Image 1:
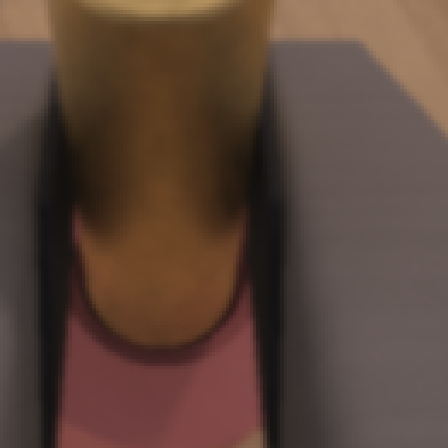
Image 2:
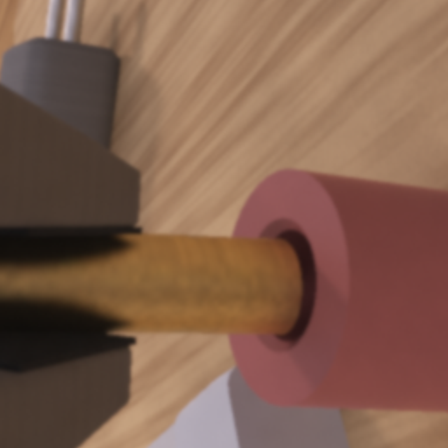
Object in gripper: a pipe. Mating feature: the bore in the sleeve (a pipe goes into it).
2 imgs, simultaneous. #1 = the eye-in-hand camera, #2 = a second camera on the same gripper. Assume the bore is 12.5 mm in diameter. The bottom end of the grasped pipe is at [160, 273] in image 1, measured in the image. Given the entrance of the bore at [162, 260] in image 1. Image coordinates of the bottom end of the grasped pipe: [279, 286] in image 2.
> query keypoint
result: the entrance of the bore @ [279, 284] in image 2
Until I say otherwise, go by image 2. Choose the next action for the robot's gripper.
Tilt the pipe's back end 3° up in the image and 4° closer to the camera, pivoting on its tip. Shift the pipe 1.1 mm farther from the camera. Then slide it straight in.
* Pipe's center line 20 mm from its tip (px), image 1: [160, 187]
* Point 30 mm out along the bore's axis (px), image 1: [195, 155]
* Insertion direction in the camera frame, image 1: [-0.06, 0.37, 0.93]
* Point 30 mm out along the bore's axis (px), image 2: [20, 261]
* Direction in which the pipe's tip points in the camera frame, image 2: [0.96, 0.08, 0.27]
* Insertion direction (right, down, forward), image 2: [0.93, 0.14, 0.34]
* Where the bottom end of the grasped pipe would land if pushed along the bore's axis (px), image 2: [284, 286]
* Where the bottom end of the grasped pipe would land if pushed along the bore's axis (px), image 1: [160, 275]
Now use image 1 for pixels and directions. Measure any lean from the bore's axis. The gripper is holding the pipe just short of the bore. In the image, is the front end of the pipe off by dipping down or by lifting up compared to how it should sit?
down
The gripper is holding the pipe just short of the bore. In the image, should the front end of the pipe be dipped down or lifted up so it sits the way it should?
up
